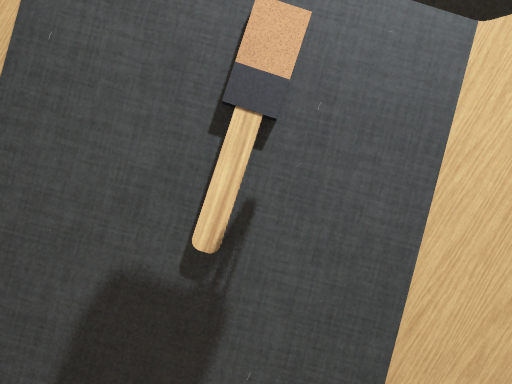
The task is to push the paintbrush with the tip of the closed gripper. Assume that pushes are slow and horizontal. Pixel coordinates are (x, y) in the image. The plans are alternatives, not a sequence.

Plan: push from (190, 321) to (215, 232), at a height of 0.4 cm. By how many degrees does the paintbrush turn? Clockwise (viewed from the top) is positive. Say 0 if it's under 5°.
0

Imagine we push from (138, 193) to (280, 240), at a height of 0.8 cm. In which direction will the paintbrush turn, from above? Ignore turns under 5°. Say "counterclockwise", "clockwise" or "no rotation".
counterclockwise

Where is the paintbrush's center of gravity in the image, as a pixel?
(249, 110)

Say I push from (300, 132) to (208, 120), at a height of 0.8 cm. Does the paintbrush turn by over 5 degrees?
Yes

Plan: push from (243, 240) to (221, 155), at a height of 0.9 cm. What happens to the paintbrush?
It slides, and turns clockwise by about 15° (seen from above).

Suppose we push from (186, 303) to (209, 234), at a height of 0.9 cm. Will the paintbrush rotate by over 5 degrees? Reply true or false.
false

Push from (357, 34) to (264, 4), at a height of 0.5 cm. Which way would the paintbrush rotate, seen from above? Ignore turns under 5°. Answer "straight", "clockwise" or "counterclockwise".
counterclockwise

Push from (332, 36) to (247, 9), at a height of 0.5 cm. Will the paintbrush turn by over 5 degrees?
Yes.
